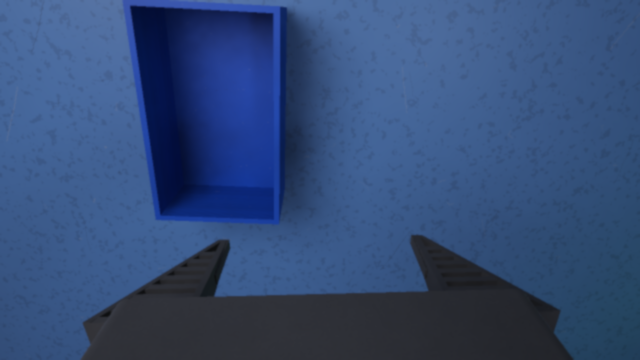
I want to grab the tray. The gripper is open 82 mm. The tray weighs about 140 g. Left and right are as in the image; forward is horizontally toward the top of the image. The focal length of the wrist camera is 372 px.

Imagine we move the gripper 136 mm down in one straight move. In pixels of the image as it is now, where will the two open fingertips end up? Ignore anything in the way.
(265, 145) and (370, 143)

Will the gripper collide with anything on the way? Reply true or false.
false

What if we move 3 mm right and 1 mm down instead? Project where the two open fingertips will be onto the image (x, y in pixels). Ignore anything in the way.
(237, 243) and (417, 238)

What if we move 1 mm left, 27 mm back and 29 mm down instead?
(244, 254) and (391, 251)

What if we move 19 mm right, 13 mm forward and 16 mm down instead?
(273, 202) and (444, 198)

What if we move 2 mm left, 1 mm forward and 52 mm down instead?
(245, 191) and (386, 187)
